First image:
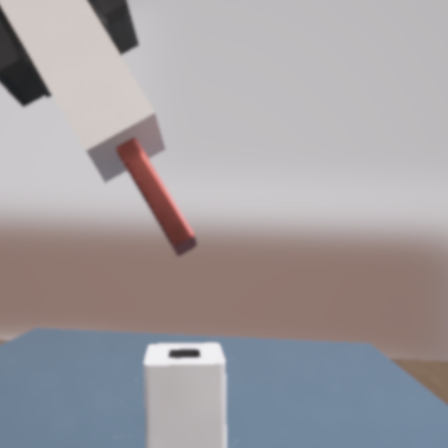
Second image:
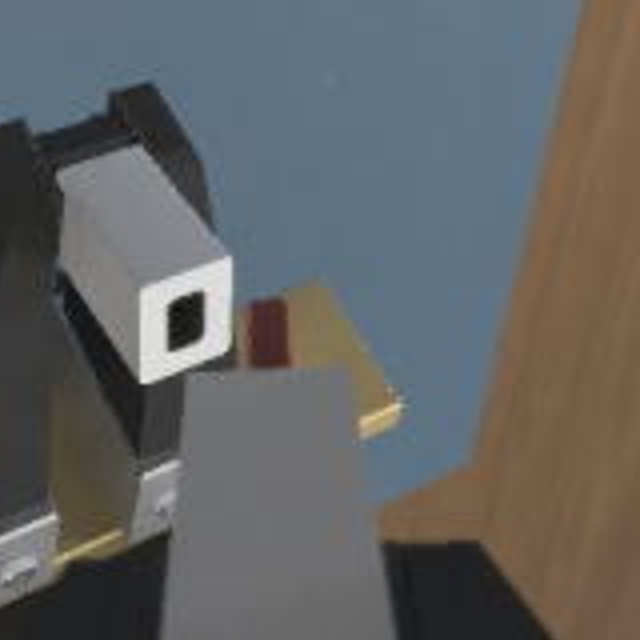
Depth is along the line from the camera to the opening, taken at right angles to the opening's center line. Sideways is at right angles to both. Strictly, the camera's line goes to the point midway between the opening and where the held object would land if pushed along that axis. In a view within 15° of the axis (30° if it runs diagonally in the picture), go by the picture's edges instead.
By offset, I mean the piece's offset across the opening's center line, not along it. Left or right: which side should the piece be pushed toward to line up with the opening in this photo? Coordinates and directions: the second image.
left

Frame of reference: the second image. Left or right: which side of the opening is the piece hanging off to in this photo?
right

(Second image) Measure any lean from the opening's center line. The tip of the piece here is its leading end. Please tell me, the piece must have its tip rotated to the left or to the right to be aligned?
To the left.

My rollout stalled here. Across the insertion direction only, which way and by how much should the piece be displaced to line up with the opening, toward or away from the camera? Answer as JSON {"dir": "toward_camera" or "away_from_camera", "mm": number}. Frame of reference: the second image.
{"dir": "away_from_camera", "mm": 8}

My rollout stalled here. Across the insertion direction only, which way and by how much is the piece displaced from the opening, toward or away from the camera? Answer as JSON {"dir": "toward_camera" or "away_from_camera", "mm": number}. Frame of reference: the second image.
{"dir": "toward_camera", "mm": 8}

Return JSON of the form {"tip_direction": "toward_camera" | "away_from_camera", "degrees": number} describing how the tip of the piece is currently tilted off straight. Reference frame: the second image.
{"tip_direction": "away_from_camera", "degrees": 30}
